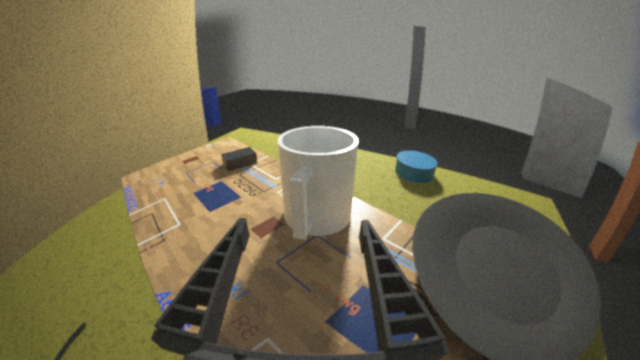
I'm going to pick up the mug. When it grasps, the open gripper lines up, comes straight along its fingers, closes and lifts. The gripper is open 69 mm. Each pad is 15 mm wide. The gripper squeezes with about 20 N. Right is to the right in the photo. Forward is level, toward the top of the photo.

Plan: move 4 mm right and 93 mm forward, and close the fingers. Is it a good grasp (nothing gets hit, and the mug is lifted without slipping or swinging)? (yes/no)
yes

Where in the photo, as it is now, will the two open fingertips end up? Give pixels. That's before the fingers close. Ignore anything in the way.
[276, 162] and [350, 162]

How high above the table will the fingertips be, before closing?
82 mm
